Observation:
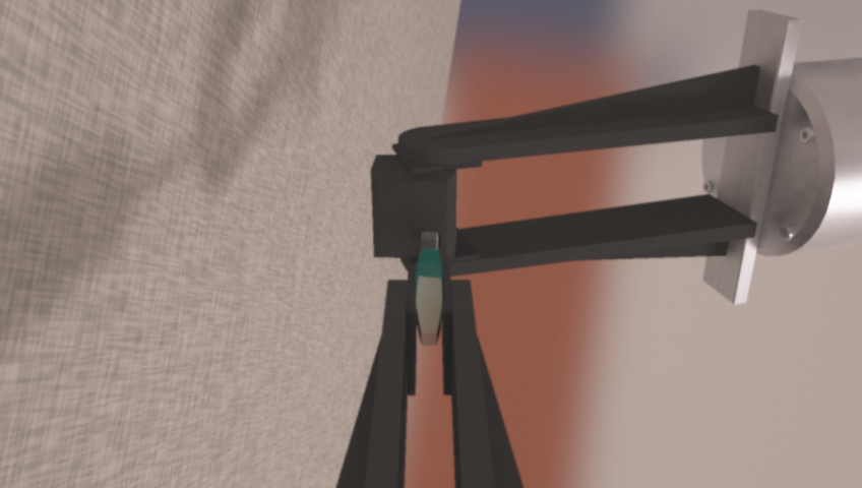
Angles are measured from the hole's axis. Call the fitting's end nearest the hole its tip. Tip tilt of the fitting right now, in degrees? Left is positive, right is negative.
+4°
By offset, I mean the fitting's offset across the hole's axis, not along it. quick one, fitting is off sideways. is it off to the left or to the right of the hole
to the left
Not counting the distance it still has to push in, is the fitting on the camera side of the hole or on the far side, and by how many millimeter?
On the camera side, 1.0 mm.
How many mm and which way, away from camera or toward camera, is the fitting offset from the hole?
1.0 mm toward the camera.
